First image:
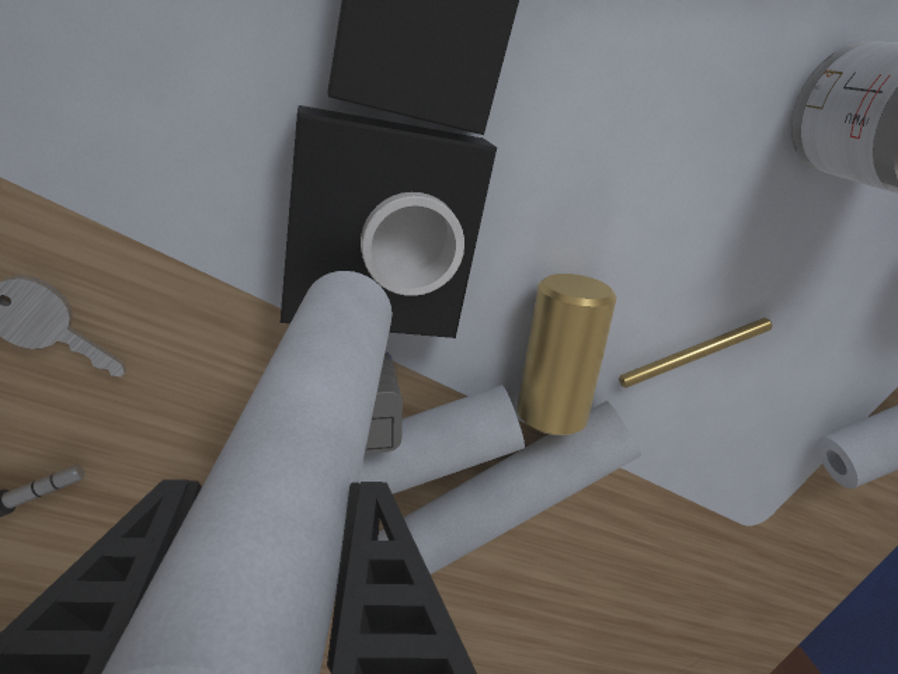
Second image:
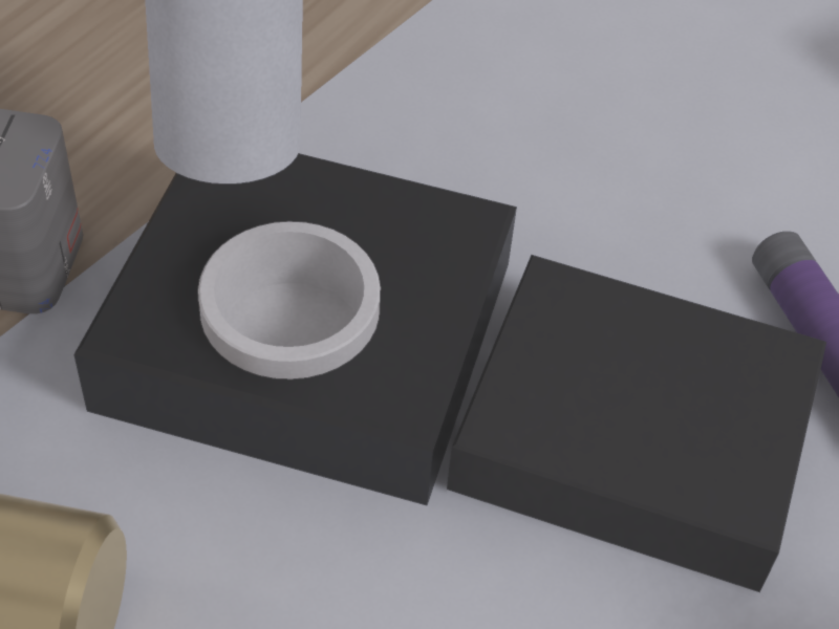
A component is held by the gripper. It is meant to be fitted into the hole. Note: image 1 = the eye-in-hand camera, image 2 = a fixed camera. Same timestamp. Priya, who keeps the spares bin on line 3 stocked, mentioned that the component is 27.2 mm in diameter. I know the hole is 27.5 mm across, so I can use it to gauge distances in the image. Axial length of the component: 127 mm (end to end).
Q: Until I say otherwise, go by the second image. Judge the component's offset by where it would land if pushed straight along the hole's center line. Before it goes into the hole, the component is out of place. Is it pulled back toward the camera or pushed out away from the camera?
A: Pushed out
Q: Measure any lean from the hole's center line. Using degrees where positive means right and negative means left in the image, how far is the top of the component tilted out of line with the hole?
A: 2°
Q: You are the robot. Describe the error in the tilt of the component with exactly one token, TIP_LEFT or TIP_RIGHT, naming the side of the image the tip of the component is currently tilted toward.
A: TIP_LEFT
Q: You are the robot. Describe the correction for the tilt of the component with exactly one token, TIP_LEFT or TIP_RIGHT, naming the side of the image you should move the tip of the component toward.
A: TIP_RIGHT
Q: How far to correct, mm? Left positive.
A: -10 mm
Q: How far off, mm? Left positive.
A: 10 mm
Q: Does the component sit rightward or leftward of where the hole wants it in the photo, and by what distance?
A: Leftward, 10 mm
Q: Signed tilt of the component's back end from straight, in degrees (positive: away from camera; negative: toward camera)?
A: +11°
